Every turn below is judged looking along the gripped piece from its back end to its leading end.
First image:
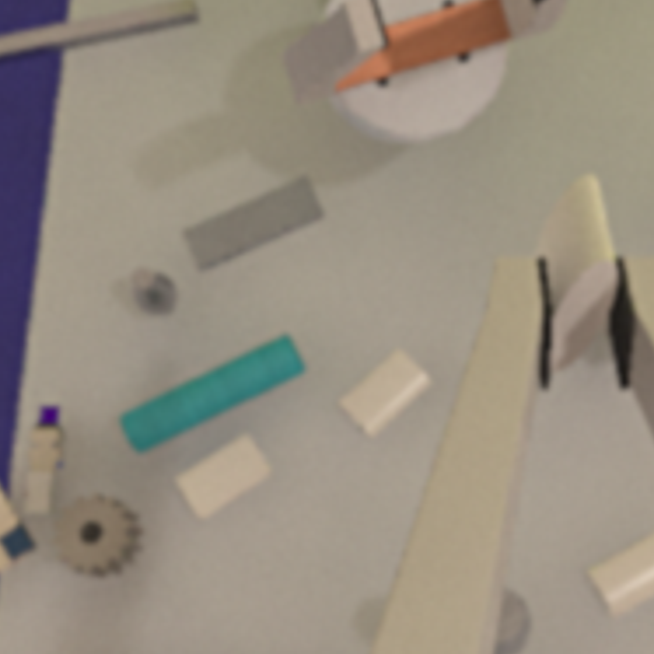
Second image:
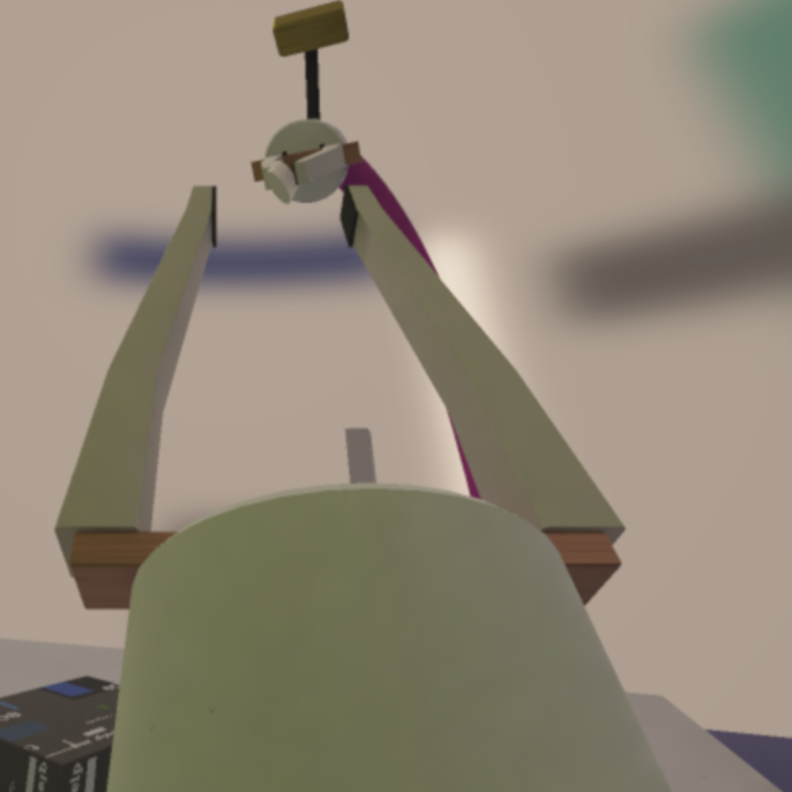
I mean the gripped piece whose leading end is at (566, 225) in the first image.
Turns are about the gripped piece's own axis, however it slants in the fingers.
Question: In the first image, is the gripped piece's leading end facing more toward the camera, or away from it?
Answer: Away
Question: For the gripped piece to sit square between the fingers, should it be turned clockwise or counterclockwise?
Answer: Counterclockwise
